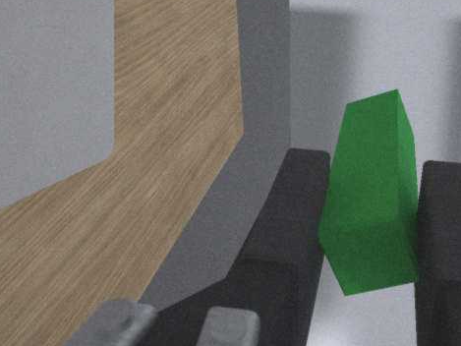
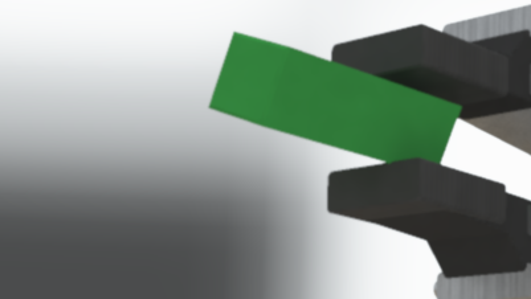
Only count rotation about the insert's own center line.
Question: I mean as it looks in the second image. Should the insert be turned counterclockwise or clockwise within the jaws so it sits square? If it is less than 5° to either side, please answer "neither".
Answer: Counterclockwise
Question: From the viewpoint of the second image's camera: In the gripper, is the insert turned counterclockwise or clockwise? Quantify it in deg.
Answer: 23° clockwise
